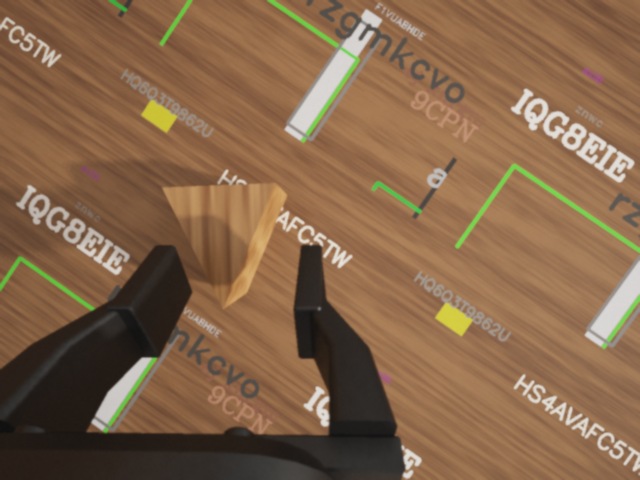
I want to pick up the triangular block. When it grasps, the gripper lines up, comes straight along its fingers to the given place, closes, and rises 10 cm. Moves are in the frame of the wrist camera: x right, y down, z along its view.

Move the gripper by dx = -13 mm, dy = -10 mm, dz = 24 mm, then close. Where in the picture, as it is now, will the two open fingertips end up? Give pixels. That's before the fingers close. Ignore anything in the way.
(181, 243) and (277, 243)

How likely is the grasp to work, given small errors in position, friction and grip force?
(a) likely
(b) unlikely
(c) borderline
a

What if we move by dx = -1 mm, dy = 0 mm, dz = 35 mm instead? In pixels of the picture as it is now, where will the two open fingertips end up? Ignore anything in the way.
(215, 262) and (304, 262)

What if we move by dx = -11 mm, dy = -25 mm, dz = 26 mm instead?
(186, 210) and (281, 209)
